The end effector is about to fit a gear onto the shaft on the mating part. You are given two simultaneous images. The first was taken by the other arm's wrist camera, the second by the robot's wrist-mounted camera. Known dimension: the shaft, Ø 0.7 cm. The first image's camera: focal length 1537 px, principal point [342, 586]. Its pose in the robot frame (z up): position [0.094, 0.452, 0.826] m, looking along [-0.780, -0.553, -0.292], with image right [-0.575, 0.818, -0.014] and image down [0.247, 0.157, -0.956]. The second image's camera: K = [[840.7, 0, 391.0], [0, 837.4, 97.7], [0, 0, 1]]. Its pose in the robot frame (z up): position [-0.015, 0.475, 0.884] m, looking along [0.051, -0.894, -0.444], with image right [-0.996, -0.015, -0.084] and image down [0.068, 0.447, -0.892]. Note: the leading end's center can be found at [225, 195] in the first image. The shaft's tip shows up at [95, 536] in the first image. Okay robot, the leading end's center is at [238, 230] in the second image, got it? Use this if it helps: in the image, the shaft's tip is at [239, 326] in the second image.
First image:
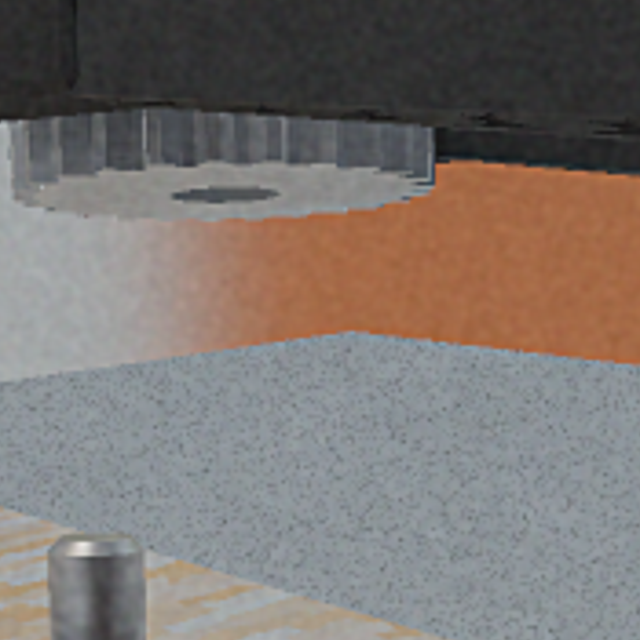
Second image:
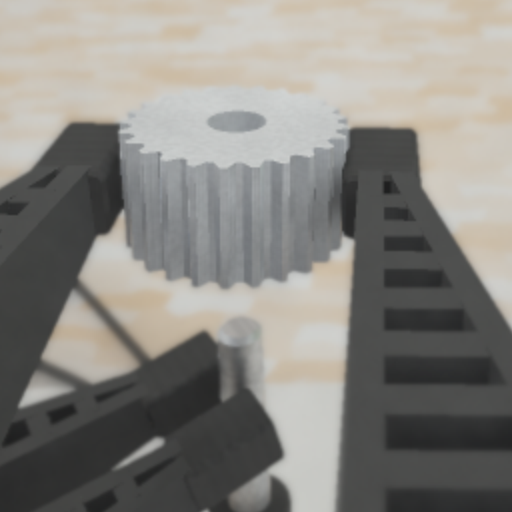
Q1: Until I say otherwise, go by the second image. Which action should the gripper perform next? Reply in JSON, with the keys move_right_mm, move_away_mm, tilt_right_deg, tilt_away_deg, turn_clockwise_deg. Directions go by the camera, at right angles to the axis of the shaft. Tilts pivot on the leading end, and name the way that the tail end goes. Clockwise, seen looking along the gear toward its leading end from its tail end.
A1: {"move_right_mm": -0.6, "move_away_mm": 10.6, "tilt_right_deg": -2, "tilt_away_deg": -3, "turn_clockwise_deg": 0}
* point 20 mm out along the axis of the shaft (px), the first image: [87, 255]
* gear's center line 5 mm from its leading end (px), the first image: [222, 119]
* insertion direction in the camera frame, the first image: [0.00, 0.98, 0.18]
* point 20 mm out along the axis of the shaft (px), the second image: [232, 214]
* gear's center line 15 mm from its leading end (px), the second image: [236, 124]
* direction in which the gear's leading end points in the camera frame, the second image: [-0.05, 0.94, 0.34]
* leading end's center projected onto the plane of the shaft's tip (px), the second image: [246, 373]
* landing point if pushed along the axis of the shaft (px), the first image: [230, 544]
